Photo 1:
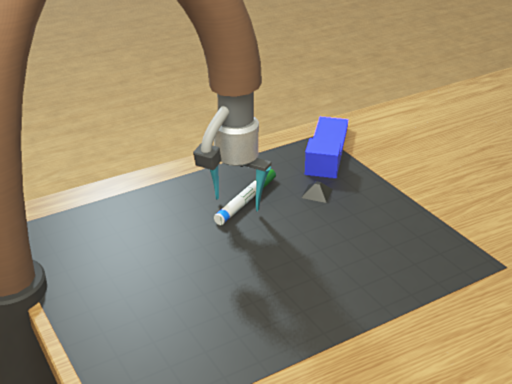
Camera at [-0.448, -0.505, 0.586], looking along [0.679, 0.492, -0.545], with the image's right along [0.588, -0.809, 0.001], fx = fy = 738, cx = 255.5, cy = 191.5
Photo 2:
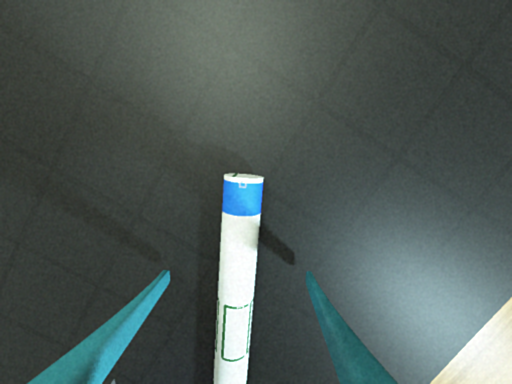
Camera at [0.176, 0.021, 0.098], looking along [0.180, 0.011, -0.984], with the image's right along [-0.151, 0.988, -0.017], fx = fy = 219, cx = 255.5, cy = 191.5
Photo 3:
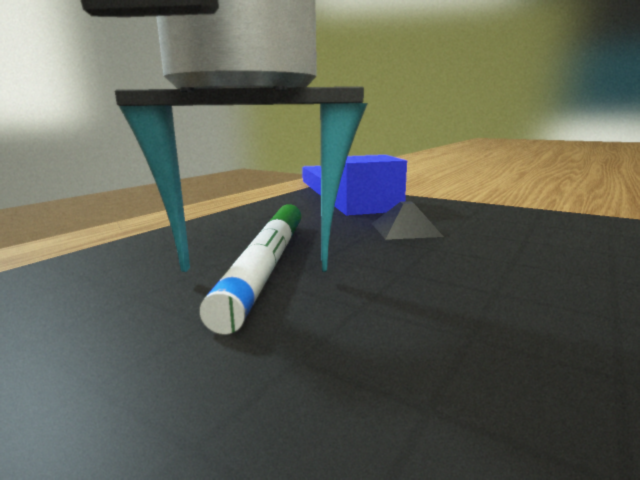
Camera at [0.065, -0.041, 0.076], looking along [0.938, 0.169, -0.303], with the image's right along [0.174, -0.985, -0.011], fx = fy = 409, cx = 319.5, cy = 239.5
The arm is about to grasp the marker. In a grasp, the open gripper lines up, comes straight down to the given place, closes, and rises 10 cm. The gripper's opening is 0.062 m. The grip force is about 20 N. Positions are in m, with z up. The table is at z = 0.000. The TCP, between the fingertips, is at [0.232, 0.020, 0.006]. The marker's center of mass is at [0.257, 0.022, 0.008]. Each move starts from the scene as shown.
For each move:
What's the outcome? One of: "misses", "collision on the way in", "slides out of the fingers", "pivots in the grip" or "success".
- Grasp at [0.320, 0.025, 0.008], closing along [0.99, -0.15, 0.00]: collision on the way in
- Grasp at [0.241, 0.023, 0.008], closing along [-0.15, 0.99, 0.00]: success
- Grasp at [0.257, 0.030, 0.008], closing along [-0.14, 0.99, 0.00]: success
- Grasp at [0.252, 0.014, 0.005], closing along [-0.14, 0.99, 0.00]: success
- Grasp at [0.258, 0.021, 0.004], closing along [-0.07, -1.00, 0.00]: success
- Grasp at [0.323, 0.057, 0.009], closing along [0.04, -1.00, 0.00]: collision on the way in
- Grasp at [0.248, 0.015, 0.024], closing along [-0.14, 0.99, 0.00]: misses
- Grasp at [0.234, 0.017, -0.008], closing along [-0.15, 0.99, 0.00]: collision on the way in
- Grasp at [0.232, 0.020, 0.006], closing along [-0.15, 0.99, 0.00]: success
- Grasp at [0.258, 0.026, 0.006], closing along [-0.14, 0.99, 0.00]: success
